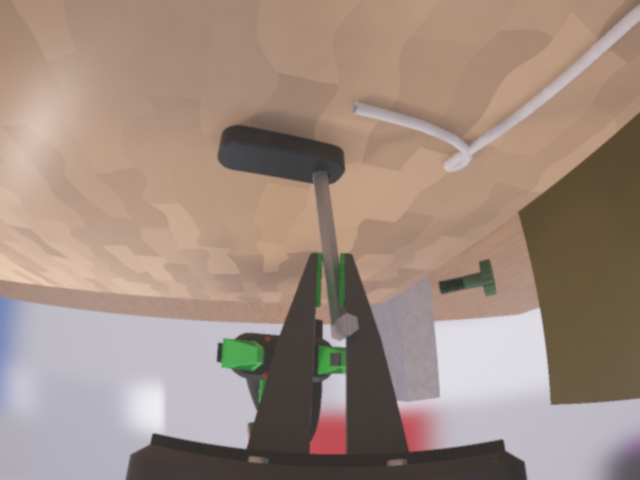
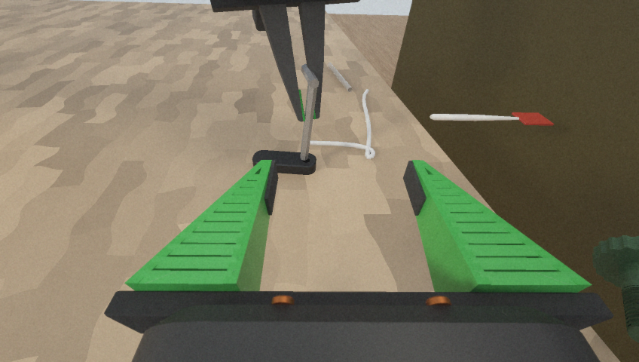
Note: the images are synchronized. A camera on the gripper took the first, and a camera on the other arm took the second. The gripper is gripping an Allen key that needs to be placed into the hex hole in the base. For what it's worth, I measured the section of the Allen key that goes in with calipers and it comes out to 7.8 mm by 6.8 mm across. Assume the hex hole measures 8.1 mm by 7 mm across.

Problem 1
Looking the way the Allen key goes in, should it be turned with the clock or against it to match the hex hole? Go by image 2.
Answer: With it
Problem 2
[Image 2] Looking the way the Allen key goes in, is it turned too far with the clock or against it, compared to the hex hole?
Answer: Against it
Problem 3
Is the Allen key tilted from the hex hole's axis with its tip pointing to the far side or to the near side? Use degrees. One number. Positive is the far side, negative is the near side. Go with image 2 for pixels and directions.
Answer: 1
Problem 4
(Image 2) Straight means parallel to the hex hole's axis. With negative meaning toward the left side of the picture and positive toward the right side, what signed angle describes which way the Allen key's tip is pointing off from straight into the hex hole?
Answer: -5°
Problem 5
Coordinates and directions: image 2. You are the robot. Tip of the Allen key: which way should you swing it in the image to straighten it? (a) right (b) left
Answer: a
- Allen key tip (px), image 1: [319, 173]
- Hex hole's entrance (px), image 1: [322, 176]
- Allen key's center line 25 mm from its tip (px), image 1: [325, 220]
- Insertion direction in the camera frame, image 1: [-0.03, -0.92, 0.38]
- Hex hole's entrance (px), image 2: [306, 160]
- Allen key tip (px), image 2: [303, 158]
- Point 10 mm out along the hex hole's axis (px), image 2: [306, 151]
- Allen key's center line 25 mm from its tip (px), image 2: [306, 136]
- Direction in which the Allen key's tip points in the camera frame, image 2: [-0.14, 0.72, 0.68]
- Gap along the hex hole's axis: 0.5 mm
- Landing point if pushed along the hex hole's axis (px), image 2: [303, 158]
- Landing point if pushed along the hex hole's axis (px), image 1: [319, 173]
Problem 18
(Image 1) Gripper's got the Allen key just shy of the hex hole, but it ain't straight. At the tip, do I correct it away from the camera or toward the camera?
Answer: Away
